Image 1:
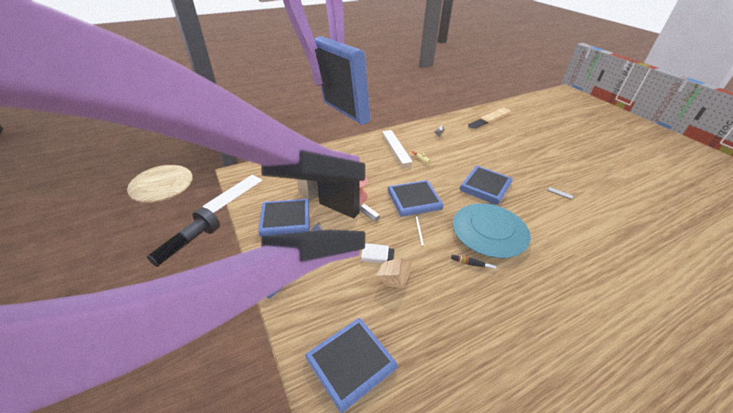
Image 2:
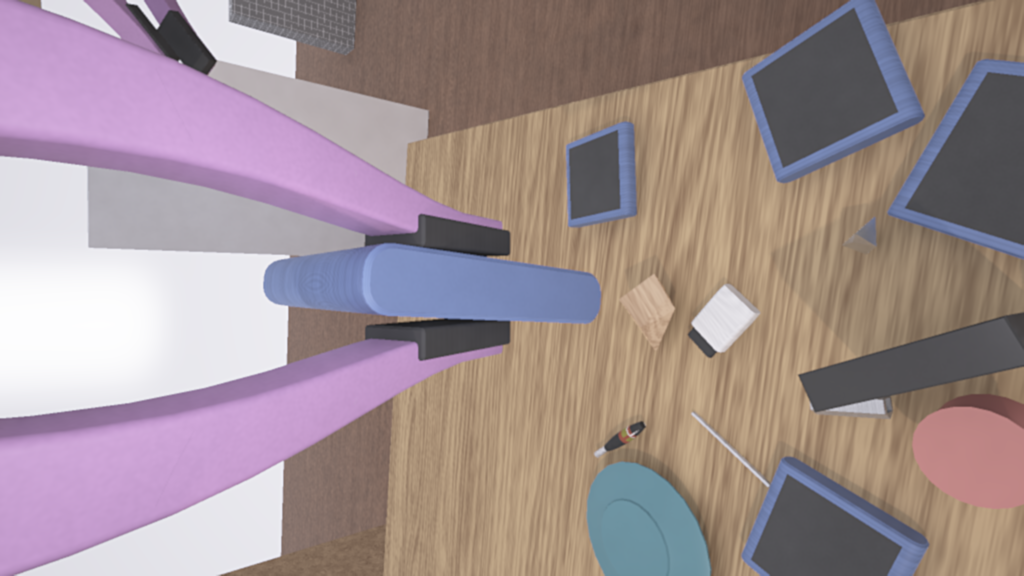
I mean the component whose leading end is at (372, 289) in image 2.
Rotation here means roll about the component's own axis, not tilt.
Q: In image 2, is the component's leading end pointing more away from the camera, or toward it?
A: Away

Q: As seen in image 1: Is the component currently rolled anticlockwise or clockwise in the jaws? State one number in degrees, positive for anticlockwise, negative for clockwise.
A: 4

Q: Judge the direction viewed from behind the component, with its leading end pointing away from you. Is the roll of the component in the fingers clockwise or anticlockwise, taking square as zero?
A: Clockwise
